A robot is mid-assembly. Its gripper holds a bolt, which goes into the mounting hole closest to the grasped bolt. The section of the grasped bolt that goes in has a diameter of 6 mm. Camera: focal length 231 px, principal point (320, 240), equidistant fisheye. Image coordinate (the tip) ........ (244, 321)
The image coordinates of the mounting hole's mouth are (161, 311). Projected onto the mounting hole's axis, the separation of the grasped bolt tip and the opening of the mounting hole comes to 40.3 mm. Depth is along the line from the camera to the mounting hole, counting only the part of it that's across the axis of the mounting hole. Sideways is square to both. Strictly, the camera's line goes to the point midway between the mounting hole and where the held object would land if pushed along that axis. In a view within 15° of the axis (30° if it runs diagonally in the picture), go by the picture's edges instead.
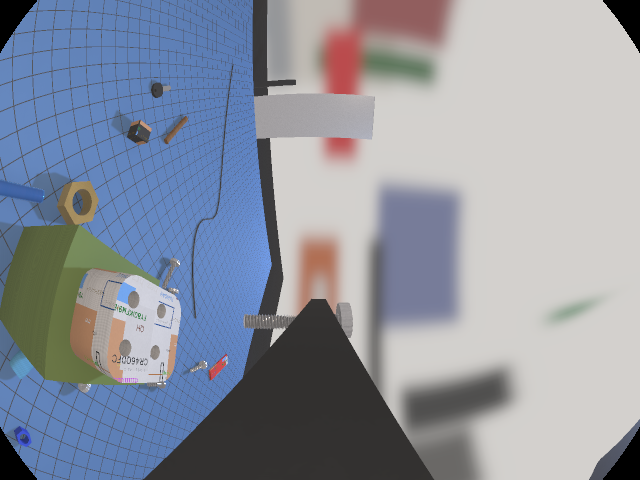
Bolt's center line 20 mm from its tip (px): (295, 322)
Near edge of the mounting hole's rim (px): (156, 310)
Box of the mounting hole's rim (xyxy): [156, 303, 165, 318]
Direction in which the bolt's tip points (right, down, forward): [-1.00, 0.00, -0.09]
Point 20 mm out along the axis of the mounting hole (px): (197, 318)
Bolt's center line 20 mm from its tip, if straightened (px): (295, 325)
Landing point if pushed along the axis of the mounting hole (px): (164, 308)
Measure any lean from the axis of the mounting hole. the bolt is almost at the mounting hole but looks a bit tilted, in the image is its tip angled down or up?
its tip is angled down.
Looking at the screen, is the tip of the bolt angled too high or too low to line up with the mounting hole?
Too low
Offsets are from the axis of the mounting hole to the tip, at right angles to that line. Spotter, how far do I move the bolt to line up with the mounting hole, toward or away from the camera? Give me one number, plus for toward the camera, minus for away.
+2.4 mm
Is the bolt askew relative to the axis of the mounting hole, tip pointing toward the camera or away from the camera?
Toward
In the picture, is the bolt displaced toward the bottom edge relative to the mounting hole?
No
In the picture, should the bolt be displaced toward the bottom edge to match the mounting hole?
Yes
